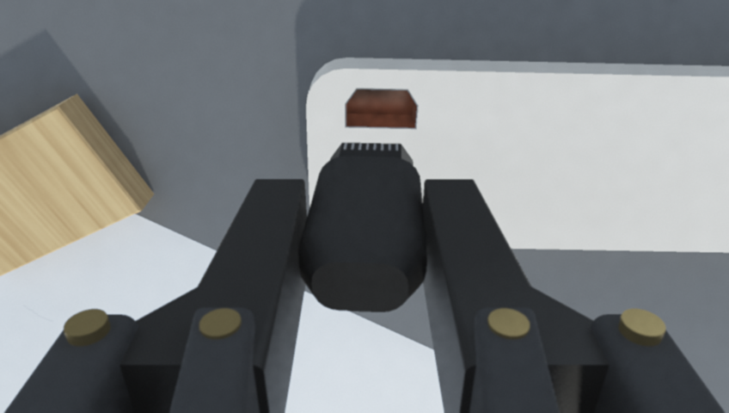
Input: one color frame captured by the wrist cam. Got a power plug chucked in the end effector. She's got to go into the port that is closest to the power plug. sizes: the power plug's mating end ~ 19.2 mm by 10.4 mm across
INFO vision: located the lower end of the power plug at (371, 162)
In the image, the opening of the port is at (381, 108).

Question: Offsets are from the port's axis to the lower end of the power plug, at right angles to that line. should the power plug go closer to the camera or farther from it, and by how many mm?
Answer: closer to the camera, 3 mm
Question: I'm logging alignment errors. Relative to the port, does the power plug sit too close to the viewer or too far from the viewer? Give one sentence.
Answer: It sits too far from the viewer.
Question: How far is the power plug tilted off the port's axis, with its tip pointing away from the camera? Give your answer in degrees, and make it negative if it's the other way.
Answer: -2
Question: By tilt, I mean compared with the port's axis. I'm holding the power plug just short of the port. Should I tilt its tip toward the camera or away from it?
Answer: Away from the camera.
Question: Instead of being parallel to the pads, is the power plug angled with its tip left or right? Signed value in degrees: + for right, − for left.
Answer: 3
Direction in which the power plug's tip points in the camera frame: [0.05, -0.52, 0.85]
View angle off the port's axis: 19°
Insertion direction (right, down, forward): [0.00, -0.49, 0.87]
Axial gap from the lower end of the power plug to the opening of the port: 0.028 m
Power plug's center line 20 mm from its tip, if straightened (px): (372, 205)
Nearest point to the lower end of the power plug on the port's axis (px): (384, 149)
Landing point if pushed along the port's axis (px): (370, 120)
